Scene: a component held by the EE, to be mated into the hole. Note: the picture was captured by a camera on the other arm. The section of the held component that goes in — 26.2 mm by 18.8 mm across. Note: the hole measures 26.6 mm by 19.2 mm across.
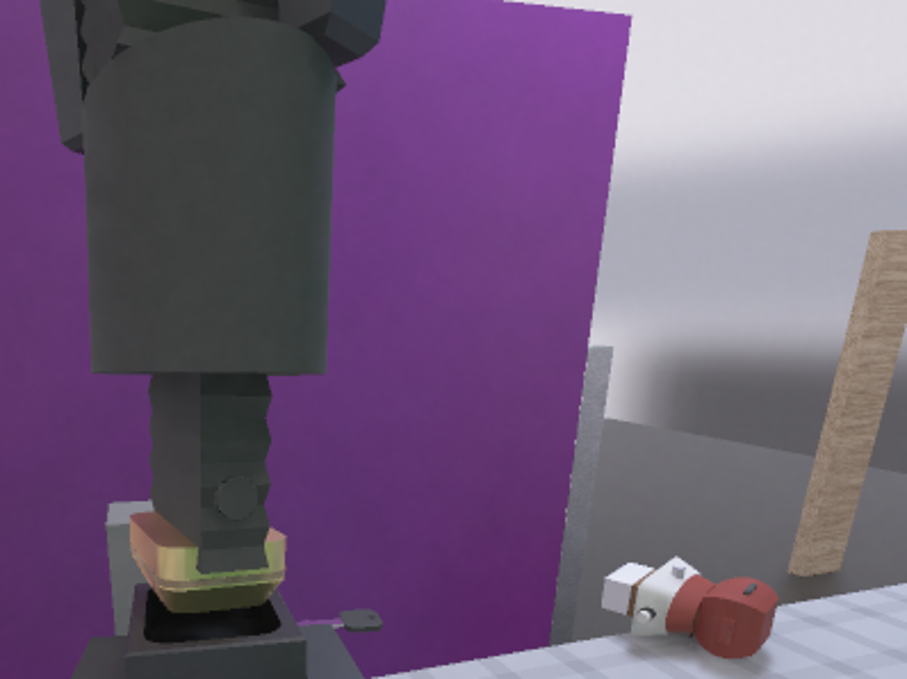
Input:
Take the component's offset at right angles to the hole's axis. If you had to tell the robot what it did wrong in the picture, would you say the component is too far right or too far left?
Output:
I'd say it's too far left.
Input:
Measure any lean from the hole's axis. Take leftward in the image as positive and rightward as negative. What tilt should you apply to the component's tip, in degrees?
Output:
-3.4°
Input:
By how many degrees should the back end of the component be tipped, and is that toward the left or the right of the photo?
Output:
3.4°, toward the left.
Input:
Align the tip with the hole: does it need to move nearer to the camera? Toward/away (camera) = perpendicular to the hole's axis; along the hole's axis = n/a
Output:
Yes
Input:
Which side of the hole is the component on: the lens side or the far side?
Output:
the far side
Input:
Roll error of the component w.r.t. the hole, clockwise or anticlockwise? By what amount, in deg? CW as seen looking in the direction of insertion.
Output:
Anticlockwise, 13.2°
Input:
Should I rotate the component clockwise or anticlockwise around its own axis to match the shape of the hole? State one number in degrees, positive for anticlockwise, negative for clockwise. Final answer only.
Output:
-13.2
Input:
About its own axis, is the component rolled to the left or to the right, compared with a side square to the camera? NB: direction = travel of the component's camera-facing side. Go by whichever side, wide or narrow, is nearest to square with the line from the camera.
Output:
Right
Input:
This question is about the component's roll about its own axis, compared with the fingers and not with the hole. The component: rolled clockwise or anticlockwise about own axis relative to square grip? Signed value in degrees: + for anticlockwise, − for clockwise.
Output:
-24.6
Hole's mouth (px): (208, 606)
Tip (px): (202, 588)
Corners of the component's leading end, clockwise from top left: (142, 575), (226, 567), (271, 604), (172, 615)
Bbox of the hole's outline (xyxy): [142, 576, 285, 645]
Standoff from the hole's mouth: 2 mm
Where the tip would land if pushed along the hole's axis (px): (203, 601)
